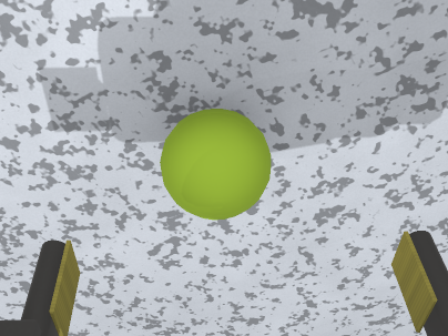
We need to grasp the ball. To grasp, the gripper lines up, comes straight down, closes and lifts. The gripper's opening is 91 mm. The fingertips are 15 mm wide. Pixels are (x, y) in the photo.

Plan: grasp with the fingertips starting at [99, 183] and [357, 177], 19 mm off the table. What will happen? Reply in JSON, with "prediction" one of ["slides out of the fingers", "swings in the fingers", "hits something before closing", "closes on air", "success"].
{"prediction": "success"}
